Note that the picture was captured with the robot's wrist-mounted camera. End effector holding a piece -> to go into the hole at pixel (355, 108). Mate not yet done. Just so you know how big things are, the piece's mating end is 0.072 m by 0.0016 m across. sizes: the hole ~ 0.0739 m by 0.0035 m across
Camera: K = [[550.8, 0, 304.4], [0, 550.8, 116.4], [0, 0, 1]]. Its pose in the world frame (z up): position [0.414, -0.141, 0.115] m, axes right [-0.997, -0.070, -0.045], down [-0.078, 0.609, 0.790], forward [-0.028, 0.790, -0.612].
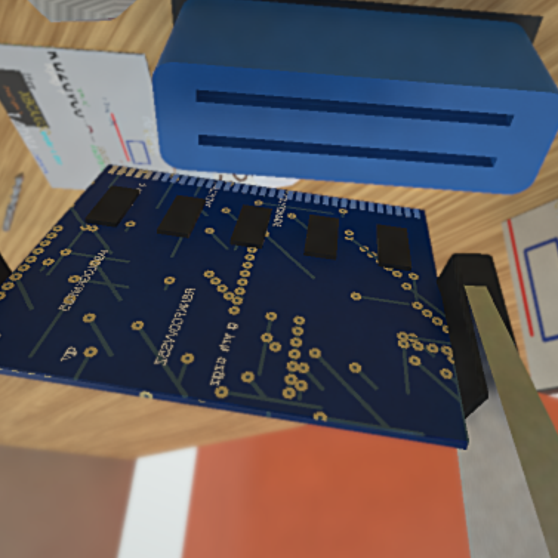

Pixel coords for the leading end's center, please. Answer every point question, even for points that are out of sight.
(264, 189)

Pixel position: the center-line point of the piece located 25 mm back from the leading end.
(242, 259)

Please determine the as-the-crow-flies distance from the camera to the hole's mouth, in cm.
12.9 cm

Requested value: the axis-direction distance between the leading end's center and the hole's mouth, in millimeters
14.8 mm

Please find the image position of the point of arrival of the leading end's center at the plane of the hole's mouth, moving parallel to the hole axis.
(269, 146)

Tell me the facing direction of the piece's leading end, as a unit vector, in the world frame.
[-0.09, 0.47, -0.88]

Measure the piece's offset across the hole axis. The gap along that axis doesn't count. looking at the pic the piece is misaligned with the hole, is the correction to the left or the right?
to the right

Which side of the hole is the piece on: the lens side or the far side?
the far side

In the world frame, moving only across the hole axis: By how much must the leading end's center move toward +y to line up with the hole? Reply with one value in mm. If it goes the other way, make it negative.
-13.2

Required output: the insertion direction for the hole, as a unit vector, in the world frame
[0.00, 0.25, -0.97]

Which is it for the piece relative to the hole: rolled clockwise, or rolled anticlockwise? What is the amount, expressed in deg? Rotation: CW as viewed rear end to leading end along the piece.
Clockwise, 1°

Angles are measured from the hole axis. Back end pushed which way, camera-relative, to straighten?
Away from the camera.

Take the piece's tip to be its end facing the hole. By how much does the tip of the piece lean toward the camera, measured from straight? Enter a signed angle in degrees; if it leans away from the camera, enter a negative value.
-14°

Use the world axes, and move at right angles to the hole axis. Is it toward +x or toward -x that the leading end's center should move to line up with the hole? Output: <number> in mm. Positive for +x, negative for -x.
-19.5

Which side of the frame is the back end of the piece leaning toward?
Left

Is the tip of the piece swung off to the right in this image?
Yes.

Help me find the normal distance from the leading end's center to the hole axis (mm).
23.8 mm
